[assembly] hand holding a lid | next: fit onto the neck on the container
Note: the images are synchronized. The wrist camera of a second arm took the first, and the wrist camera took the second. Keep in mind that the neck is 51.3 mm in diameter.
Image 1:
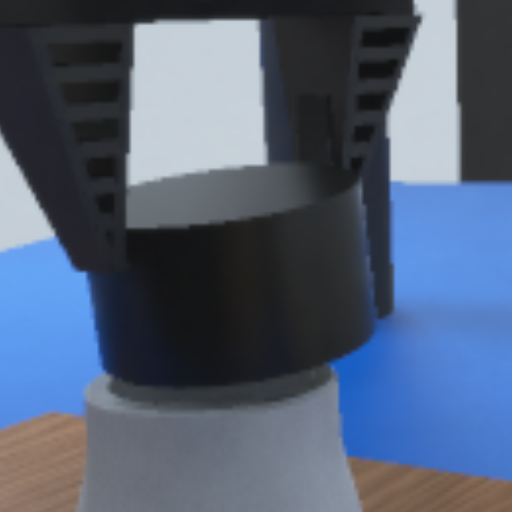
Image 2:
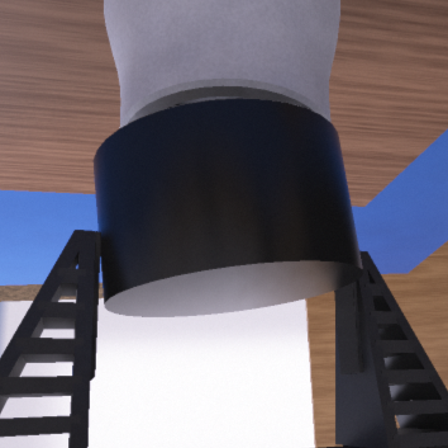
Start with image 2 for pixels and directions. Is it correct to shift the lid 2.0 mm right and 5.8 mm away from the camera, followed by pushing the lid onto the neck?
No. Swing the lid's back end 6° left and 2° toward the camera, pivoting on its leading end. Then make that move, and push it straight on.
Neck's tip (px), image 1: (212, 378)
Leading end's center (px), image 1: (240, 342)
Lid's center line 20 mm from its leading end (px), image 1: (227, 246)
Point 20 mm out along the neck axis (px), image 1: (207, 282)
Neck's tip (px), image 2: (227, 145)
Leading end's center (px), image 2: (219, 163)
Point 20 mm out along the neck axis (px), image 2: (229, 222)
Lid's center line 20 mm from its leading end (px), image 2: (230, 245)
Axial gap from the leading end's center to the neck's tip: 7.5 mm
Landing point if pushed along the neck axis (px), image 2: (218, 133)
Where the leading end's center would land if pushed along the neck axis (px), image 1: (242, 378)
